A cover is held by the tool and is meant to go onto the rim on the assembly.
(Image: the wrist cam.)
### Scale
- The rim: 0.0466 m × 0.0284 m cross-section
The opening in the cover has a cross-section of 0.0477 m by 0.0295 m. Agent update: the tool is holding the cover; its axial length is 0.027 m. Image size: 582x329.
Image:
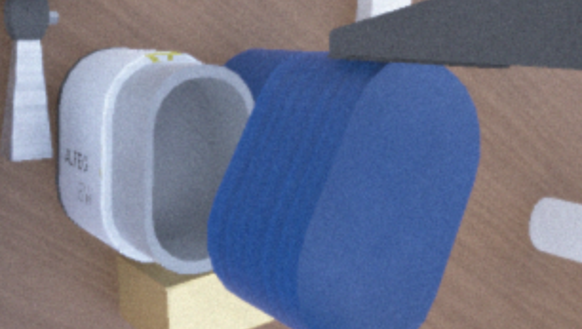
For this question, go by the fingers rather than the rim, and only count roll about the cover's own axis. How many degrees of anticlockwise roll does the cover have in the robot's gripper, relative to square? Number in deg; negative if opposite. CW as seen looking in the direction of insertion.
-28
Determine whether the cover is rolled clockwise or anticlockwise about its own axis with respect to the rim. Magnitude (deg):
Clockwise, 27°
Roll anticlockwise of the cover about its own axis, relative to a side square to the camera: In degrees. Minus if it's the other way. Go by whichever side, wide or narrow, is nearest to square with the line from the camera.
-10
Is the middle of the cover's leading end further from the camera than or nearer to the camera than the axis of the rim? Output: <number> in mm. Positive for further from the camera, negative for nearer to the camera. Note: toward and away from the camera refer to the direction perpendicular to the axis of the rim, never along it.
5.3
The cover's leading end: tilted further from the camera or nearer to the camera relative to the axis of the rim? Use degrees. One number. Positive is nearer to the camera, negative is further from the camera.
0
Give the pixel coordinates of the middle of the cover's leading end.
(297, 176)
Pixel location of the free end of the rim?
(202, 168)
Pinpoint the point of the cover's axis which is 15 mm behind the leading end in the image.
(348, 191)
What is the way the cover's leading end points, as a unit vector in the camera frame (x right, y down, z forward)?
[-0.54, -0.01, 0.84]
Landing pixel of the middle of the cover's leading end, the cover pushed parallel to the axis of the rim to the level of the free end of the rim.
(227, 156)
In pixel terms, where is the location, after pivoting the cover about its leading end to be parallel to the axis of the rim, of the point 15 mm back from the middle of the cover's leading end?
(348, 191)
